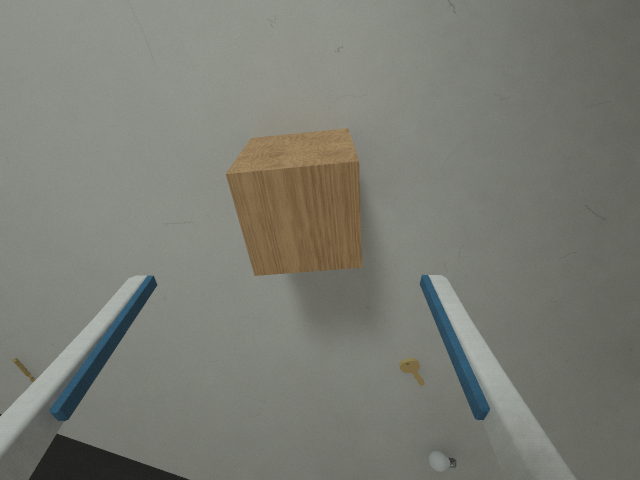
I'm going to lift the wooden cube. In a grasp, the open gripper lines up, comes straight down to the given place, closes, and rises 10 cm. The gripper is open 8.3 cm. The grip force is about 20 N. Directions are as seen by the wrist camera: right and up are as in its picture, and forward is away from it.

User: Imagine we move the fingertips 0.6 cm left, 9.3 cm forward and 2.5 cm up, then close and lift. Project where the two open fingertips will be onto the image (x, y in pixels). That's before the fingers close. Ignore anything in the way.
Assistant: (228, 219) and (361, 219)

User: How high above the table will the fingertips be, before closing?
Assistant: 2.7 cm

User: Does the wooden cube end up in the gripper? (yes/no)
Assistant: yes
